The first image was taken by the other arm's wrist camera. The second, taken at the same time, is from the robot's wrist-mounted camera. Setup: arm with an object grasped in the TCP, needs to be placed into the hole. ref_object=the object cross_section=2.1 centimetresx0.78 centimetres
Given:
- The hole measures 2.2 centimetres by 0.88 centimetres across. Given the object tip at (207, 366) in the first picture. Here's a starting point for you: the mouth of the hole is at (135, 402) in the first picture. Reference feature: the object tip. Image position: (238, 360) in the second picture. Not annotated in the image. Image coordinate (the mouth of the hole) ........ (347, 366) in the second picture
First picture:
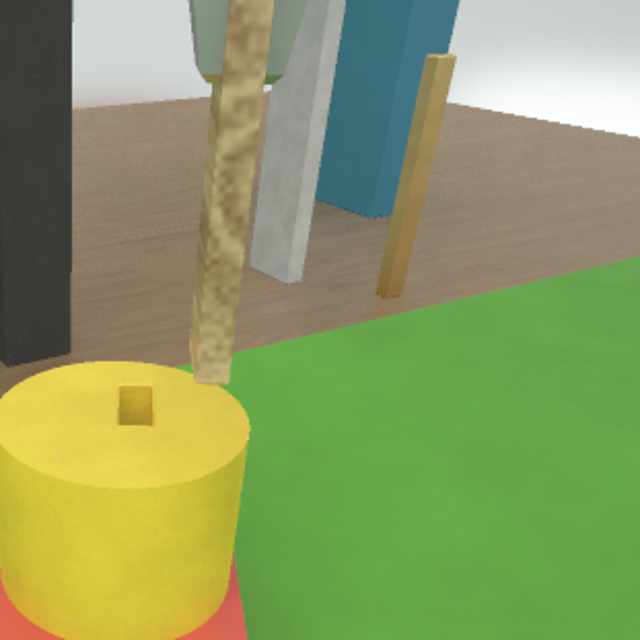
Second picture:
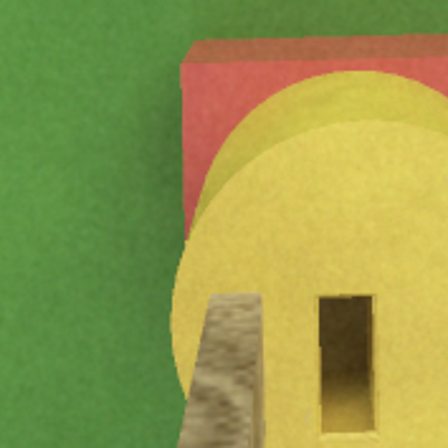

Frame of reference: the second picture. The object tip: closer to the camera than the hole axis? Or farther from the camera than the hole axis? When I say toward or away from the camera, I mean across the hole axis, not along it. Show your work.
The second picture: leading end at (238, 360), hole at (347, 366)
The first picture: leading end at (207, 366), hole at (135, 402)
Let g be the gap along the axis, d the offset away from the second picture's camera, and s the offset to the right in the second picture
s ≈ -17.0 mm
In the second picture it looks -2.2 mm out along the axis: 0.37 g + 0.93 d + 0.1 s = -2.2
In the first picture it looks 9.6 mm out along the axis: 0.88 g + 0.47 d + 0.01 s = 9.6
Solving: g = 14.5 mm, d = -6.3 mm
So: Closer
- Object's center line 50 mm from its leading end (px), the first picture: (229, 150)
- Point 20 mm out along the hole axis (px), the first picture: (139, 331)
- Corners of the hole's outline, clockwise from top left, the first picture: (119, 383), (151, 384), (153, 424), (118, 423)
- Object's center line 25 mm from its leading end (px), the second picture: (228, 435)
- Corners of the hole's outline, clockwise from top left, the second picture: (318, 299), (372, 297), (375, 433), (321, 435)
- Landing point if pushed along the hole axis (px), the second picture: (242, 325)
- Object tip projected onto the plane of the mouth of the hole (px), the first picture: (202, 418)
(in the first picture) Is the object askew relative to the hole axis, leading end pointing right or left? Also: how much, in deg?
0°
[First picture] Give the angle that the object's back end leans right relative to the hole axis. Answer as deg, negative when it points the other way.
0
